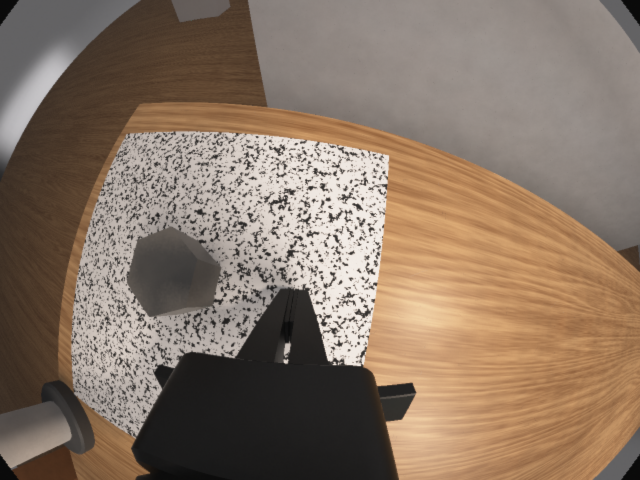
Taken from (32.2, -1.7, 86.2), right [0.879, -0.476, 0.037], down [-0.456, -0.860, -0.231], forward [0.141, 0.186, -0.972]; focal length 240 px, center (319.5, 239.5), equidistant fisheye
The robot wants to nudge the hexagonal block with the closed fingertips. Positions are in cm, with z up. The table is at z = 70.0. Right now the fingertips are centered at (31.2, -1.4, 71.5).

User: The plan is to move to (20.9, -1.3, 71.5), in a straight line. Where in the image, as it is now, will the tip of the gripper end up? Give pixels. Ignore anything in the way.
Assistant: (165, 359)

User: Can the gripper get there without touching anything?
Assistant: Yes

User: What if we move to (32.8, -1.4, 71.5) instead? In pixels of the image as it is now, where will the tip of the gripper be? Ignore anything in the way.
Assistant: (318, 286)
